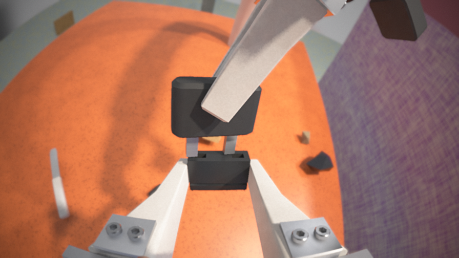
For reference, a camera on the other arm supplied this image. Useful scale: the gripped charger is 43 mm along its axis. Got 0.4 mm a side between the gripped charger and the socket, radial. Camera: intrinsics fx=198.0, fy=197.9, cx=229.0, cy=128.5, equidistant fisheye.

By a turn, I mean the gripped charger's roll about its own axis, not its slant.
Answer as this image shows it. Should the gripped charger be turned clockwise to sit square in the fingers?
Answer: Yes
